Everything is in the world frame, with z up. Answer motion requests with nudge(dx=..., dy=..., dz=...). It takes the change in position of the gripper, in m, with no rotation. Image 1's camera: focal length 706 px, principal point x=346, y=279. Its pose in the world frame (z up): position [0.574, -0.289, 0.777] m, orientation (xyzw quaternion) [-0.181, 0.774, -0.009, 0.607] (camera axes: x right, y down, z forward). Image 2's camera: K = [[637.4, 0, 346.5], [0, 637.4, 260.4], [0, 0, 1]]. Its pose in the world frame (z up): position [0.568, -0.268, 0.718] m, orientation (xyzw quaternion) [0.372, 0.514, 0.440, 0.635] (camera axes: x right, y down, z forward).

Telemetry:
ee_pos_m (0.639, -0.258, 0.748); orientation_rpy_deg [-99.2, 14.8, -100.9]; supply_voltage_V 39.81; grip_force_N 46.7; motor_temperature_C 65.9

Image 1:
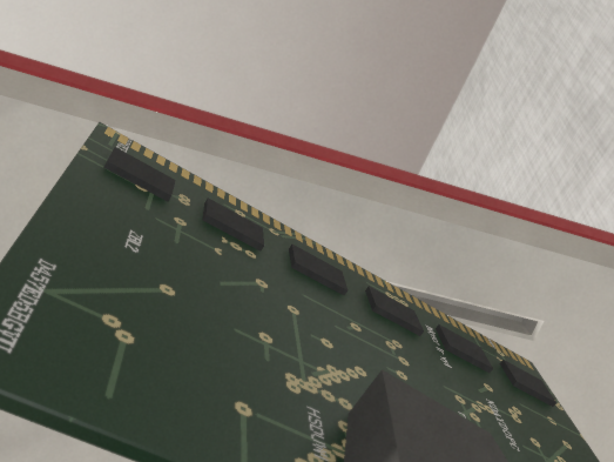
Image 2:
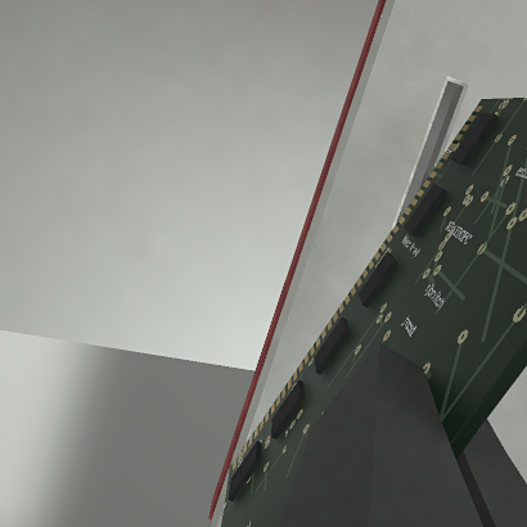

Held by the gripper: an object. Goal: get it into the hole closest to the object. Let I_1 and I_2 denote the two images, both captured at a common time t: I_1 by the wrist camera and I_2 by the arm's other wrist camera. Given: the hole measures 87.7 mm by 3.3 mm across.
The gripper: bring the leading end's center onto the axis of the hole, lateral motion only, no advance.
nudge(dx=0.001, dy=0.006, dz=0.000)
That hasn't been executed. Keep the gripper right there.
nudge(dx=0.000, dy=0.000, dz=0.000)
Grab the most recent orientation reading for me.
[-99.2, 14.8, -100.9]
